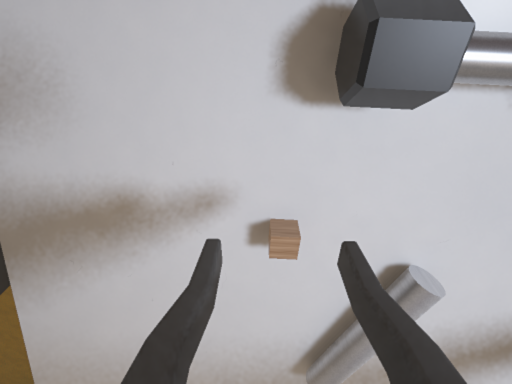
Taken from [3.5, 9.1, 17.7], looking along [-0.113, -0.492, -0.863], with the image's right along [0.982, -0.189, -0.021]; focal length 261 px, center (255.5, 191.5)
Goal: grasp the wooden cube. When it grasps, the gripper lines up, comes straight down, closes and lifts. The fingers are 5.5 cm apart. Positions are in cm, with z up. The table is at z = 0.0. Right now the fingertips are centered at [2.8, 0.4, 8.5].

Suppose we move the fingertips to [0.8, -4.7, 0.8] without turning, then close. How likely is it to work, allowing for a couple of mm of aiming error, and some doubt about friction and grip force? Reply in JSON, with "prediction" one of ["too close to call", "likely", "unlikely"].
{"prediction": "unlikely"}
